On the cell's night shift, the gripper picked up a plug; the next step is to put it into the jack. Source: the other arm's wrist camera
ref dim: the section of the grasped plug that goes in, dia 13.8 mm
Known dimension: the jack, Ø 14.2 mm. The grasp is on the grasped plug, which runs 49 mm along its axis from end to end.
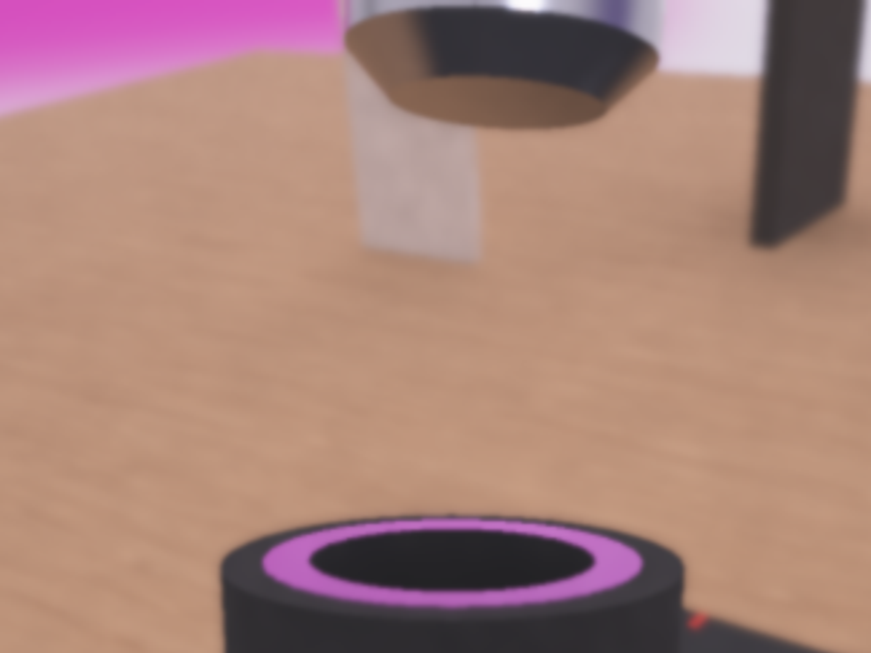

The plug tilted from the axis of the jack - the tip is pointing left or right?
Left
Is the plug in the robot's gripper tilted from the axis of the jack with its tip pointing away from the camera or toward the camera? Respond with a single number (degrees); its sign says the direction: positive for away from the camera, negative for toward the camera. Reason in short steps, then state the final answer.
If it were straight, the plug would be seen about 96° from end-on
It's seen about 102° from end-on
Its back end leans 102 - 96 = 6° away from the camera, so its tip points toward the camera
So: -6
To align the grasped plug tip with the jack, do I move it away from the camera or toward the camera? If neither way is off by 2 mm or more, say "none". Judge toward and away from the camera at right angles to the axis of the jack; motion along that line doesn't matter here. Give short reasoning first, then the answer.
Tip at (497, 105), jack at (452, 557)
Gap along the axis ≈ 20.6 mm
Pushed straight in, it lands at (491, 564)
Its miss has a component of 6.7 px toward the camera
Scale that way ≈ 4.62 px/mm
Offset = 6.7 / 4.62 = 1.5 mm
So: none
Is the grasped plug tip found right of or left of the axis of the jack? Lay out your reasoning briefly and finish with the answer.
Tip at (497, 105), jack at (452, 557)
Gap along the axis ≈ 20.6 mm
Pushed straight in, it lands at (491, 564)
Its miss has a component of 39.4 px right
Scale that way ≈ 20.41 px/mm
Offset = 39.4 / 20.41 = 1.9 mm
So: Right
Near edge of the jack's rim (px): (449, 593)
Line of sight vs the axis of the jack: 77°
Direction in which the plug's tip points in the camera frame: [-0.07, 0.98, 0.19]
